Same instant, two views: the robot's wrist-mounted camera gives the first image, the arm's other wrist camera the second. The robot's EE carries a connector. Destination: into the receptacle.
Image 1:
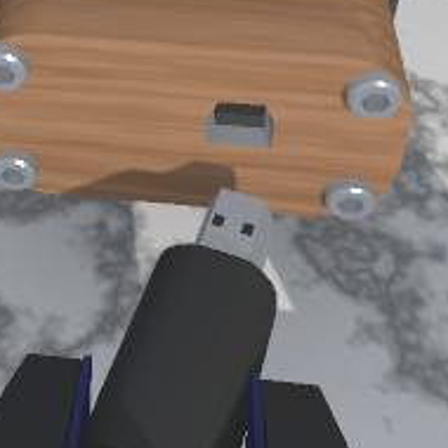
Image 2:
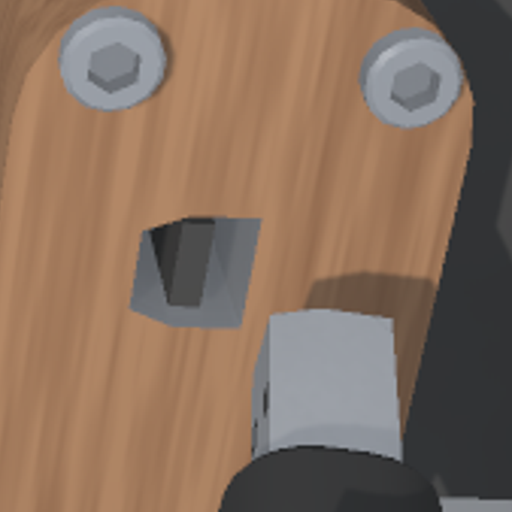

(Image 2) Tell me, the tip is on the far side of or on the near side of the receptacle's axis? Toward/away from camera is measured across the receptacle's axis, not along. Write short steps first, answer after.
Image 2: tip at (319, 350), receptacle at (193, 272)
Image 1: tip at (241, 215), receptacle at (240, 125)
Let g be the gap along the axis, d the offset away from image 2's camera, and s the offset to the right in image 2
s ≈ 6.0 mm
In image 2 it looks 6.7 mm out along the axis: 0.58 g + 0.81 d - 0.04 s = 6.7
In image 1 it looks 0.0 mm across the axis (right is positive): -0.94 d + 0.35 s = 0.0
Solving: g = 8.8 mm, d = 2.2 mm
So: far side

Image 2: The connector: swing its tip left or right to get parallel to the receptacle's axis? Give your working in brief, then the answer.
Tip at (319, 350)
10 mm back along its center line: (322, 490)
If it were straight, that would be at (360, 459)
The difference has a component of 45.2 px left
At about 17.66 px/mm, that's 45.2 / 17.66 = 2.6 mm
Its back end leans asin(2.6 / 10) = 15° that way, so its tip points right
So: left

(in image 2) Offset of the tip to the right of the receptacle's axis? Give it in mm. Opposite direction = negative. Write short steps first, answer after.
Tip at (319, 350), receptacle at (193, 272)
Gap along the axis ≈ 8.9 mm
Pushed straight in, it lands at (287, 268)
Its miss has a component of 90.7 px right
Scale that way ≈ 15.14 px/mm
Offset = 90.7 / 15.14 = 6.0 mm
So: +6.0

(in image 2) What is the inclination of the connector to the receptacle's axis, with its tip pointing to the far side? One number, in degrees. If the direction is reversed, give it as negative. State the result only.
-10
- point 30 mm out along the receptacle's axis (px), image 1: (242, 352)
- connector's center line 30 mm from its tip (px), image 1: (166, 430)
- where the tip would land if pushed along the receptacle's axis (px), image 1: (240, 158)
